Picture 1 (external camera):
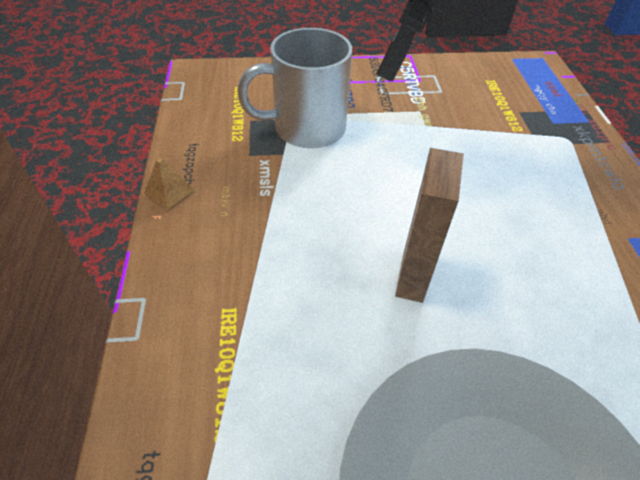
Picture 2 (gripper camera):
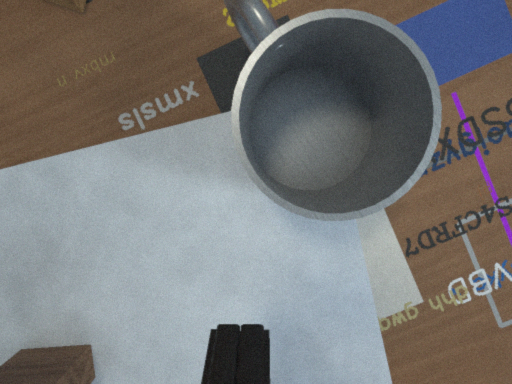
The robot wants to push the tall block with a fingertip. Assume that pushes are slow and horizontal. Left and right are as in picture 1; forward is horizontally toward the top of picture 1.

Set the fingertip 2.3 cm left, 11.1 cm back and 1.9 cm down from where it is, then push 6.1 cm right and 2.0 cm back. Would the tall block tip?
Yes.
